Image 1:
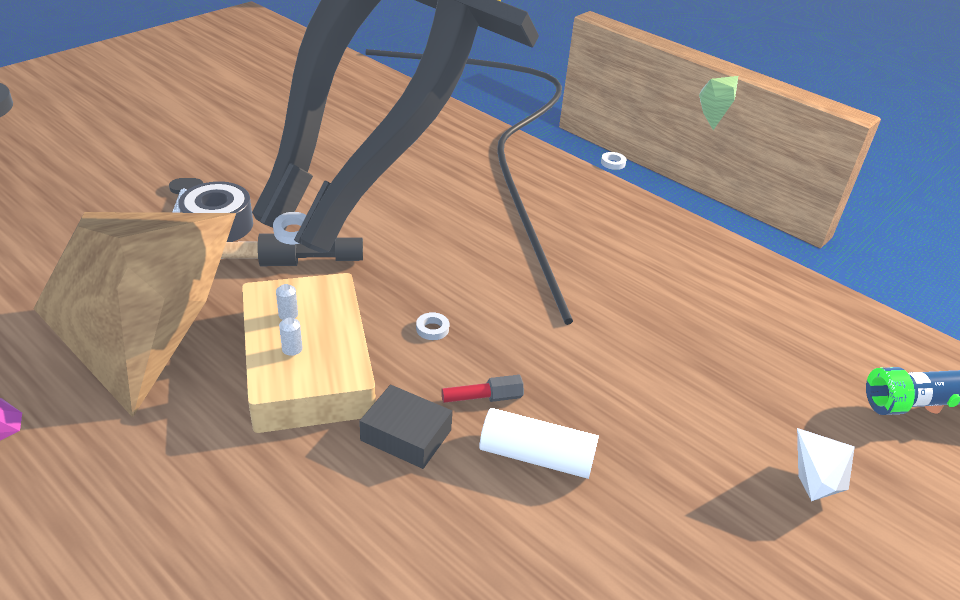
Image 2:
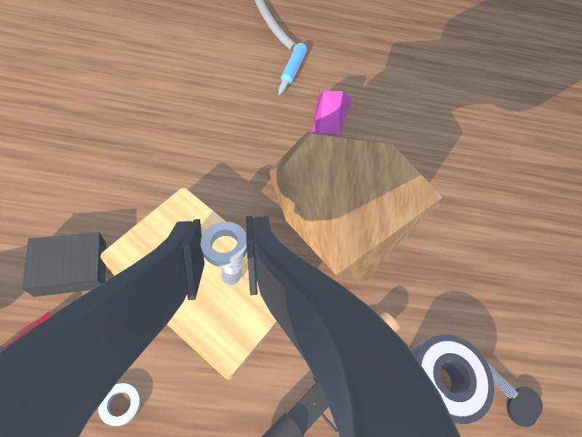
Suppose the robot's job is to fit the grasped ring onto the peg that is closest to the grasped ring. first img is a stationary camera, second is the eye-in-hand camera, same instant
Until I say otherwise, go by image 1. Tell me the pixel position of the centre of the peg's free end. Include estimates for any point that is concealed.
(285, 287)

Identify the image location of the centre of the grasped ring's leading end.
(293, 231)

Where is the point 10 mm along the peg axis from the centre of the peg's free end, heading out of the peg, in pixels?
(283, 268)

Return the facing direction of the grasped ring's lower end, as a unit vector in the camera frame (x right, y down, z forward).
[-0.08, 0.67, 0.74]

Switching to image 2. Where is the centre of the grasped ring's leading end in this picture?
(225, 247)

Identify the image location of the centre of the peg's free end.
(231, 262)

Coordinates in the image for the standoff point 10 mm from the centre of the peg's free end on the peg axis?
(232, 253)

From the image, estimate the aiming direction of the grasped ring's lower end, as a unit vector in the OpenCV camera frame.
[-0.05, 0.56, 0.83]

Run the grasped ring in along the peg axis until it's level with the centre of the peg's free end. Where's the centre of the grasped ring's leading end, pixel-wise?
(225, 274)

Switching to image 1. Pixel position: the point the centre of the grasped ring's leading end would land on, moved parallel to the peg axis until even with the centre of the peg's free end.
(298, 283)

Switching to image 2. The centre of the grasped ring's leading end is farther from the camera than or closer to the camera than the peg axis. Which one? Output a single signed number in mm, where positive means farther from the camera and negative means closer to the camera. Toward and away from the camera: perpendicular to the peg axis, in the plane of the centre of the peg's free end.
-5

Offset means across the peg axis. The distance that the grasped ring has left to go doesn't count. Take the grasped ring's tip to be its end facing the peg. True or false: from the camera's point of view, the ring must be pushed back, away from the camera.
True

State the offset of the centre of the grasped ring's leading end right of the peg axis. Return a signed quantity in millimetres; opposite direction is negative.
-3

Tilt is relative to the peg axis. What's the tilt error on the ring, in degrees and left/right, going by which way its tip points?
5.5° right

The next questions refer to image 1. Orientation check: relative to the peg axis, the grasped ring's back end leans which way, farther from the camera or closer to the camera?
Closer

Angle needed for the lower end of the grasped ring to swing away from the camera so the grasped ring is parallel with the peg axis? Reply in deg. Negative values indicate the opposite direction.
-8.1

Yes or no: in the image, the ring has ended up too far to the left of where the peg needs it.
No

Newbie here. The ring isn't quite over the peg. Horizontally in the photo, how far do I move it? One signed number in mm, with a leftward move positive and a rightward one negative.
+6 mm

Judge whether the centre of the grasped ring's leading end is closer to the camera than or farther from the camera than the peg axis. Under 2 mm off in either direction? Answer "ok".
ok

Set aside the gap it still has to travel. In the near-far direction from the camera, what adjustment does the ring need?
Move it nearer the camera.
